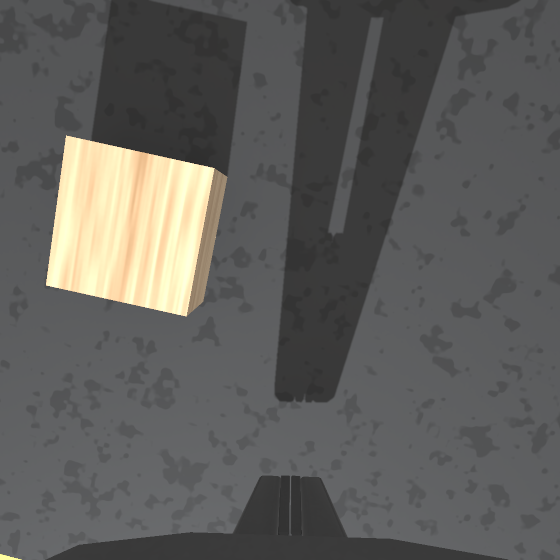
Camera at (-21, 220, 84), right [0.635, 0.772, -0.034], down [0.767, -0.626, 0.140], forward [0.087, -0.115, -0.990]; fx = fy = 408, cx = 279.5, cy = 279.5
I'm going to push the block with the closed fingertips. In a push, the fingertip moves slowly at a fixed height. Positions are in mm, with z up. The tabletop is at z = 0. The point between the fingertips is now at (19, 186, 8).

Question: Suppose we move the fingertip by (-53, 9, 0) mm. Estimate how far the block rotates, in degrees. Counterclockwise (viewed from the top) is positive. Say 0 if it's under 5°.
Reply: 0
